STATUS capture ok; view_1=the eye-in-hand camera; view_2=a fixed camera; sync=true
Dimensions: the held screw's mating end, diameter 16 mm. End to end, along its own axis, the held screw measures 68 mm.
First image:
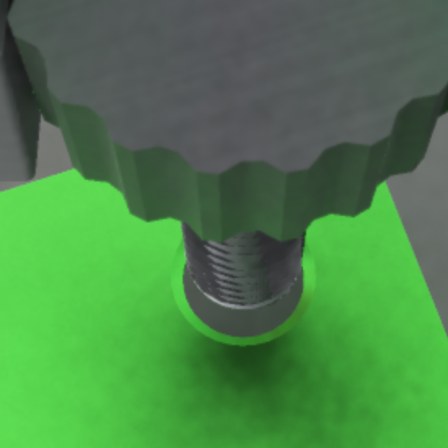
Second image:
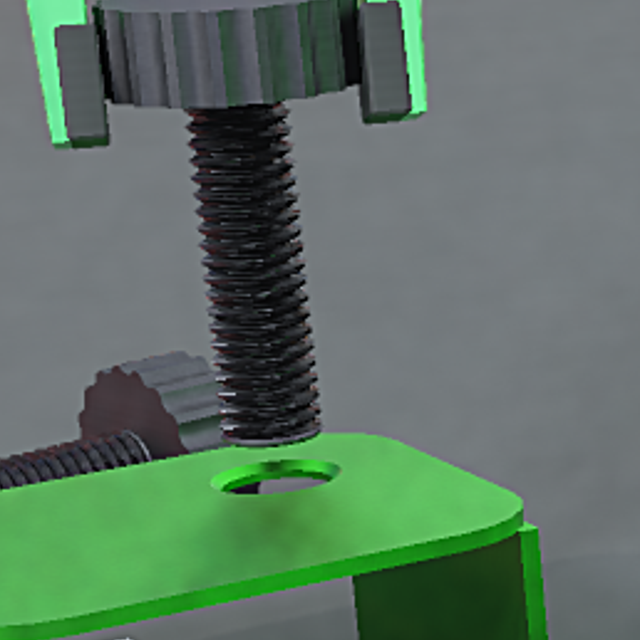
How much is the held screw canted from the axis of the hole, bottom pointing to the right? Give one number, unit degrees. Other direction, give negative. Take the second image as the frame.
0
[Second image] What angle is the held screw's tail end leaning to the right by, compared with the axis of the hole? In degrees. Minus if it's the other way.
0
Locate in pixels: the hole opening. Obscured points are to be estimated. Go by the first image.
(243, 275)
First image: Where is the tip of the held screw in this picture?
(244, 256)
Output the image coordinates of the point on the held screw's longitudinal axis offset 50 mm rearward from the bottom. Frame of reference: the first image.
(244, 62)
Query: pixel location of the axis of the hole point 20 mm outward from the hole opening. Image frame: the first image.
(242, 220)
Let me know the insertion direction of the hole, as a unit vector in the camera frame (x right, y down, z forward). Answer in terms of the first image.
[0.00, 0.22, 0.97]
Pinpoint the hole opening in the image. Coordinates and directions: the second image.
(276, 476)
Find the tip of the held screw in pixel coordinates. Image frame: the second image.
(272, 436)
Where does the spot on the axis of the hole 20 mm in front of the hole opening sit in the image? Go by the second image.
(262, 350)
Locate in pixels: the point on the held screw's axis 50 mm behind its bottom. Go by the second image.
(237, 113)
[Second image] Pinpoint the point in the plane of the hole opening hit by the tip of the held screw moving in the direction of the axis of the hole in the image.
(276, 475)
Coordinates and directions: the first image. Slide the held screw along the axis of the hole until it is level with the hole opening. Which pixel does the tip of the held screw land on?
(244, 272)
